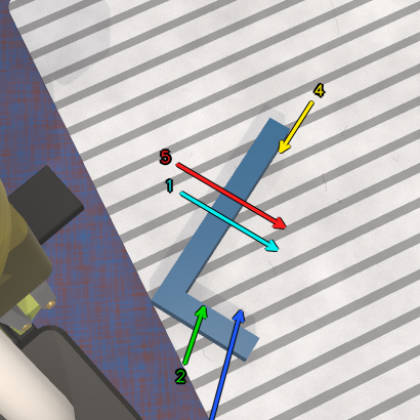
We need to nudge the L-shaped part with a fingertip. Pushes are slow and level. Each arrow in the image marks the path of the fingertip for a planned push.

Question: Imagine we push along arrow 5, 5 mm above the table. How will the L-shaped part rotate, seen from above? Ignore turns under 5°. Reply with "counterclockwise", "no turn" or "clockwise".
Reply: clockwise
